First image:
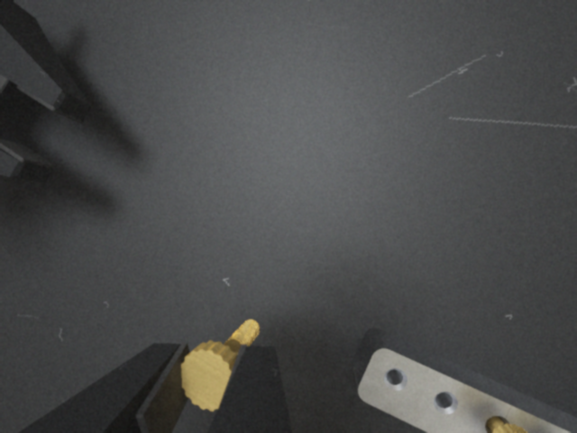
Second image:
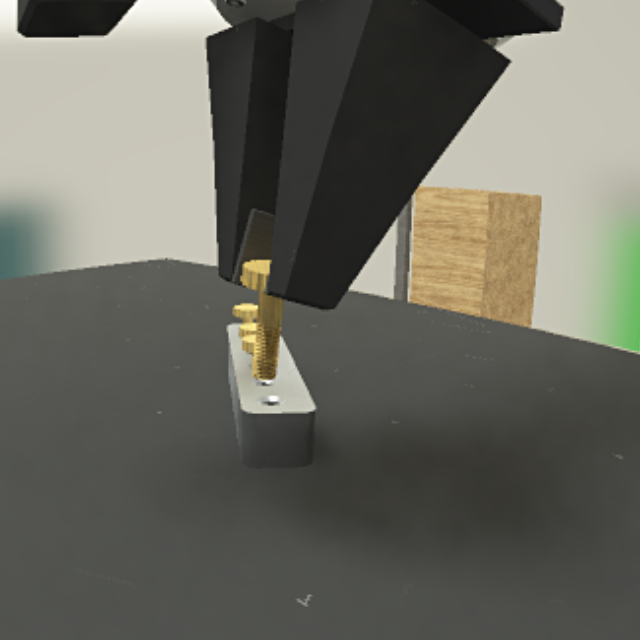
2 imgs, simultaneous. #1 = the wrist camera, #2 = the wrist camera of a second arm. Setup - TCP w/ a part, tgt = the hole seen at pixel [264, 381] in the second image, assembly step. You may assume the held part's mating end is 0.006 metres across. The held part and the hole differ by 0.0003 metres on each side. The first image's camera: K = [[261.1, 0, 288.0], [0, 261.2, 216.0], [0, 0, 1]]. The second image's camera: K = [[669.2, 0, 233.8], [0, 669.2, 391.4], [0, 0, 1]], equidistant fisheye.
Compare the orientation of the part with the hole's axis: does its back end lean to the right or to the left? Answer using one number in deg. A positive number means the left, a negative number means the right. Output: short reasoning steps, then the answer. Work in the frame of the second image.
Tip at (264, 375)
10 mm back along its center line: (267, 337)
If it were straight, that would be at (264, 335)
The difference has a component of 3.2 px to the right
At about 4.25 px/mm, that's 3.2 / 4.25 = 0.8 mm
Its back end leans asin(0.8 / 10) = 5° that way, so its tip points to the left
Final answer: -5
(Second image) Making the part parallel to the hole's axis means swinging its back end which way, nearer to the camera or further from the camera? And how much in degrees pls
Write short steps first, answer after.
If it were straight, the part would be seen about 73° from end-on
It's seen about 67° from end-on
Its back end leans 73 - 67 = 6° nearer to the camera, so its tip points further from the camera
Final answer: further, 6°
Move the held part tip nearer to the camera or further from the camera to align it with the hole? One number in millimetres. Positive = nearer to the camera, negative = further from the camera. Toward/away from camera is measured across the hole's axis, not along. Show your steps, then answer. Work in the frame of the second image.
The second image: tip at (264, 375), hole at (264, 381)
The first image: tip at (251, 327), hole at (445, 402)
Let g be the gap along the axis, d the offset away from the second image's camera, and s the offset to the right in the second image
s ≈ -0.2 mm
In the second image it looks 1.4 mm out along the axis: 0.95 g + 0.31 d = 1.4
In the first image it looks -39.8 mm across the axis (right is positive): 0.48 d - 0.87 s = -39.8
Solving: g = 28.6 mm, d = -83.3 mm
Final answer: -83.3
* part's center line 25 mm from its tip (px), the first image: (210, 375)
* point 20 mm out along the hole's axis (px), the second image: (265, 329)
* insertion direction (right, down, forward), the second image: [0.00, 0.95, 0.32]
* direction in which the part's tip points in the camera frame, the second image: [-0.07, 0.90, 0.42]
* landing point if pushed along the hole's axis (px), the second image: (262, 481)
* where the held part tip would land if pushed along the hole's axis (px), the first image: (268, 299)
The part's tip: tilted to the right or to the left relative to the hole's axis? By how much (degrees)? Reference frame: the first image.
right, 7°
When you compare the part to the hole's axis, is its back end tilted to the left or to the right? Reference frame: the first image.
left
